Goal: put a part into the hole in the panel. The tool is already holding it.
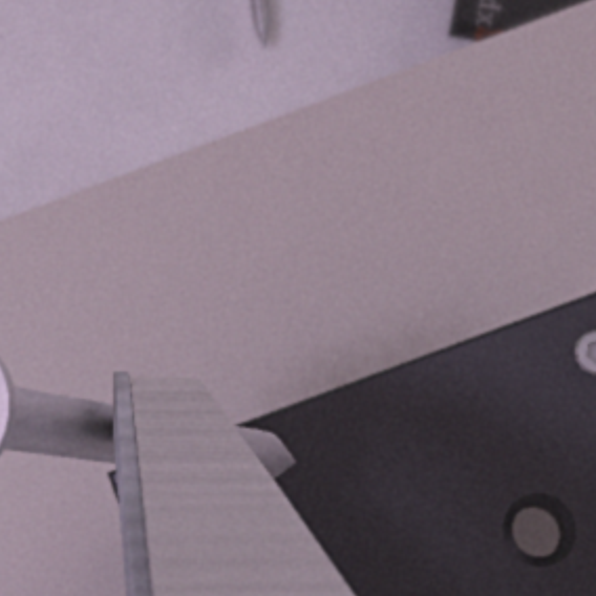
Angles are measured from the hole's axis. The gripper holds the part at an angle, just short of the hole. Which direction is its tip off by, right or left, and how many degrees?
Right, 21.9 degrees
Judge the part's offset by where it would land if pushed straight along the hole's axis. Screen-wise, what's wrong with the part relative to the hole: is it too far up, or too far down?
It's too far up on the screen.
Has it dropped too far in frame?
No
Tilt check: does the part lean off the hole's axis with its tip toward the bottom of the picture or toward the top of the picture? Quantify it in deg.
up, 1.1 degrees
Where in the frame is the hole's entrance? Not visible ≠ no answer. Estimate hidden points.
[539, 529]
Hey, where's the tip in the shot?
[291, 461]
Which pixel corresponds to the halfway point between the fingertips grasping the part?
[43, 404]
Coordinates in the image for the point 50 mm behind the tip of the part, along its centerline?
[7, 417]
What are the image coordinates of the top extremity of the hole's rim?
[538, 503]
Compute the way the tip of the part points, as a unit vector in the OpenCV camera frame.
[0.47, 0.20, 0.86]
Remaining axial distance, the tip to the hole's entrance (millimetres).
Unclear when looking along the axis: roughly 8 to 31 mm. A side view would settle it.
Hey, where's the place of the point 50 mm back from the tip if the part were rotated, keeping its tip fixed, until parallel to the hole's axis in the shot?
[280, 394]
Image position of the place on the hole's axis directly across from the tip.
[554, 520]
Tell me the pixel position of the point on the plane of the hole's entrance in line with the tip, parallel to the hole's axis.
[293, 473]
